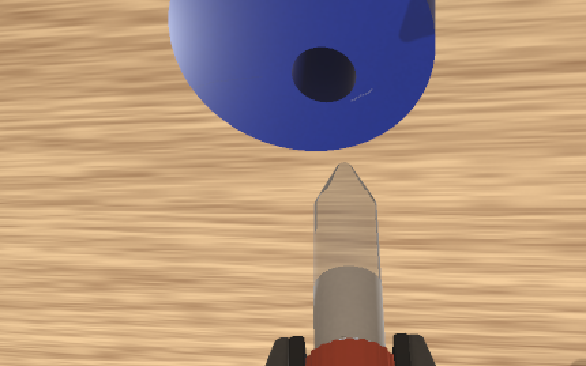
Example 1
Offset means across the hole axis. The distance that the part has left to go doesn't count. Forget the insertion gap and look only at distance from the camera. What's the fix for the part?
Move it toward the camera.
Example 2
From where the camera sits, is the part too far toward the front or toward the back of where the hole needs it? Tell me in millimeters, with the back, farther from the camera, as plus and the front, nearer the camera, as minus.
+4.0 mm
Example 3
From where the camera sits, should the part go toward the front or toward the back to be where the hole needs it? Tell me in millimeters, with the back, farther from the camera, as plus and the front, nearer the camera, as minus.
-4.0 mm
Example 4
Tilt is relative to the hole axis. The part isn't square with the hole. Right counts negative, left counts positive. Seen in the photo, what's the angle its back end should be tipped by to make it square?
5°
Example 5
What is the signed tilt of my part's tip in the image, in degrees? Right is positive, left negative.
-5°
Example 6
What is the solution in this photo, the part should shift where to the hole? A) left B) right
A
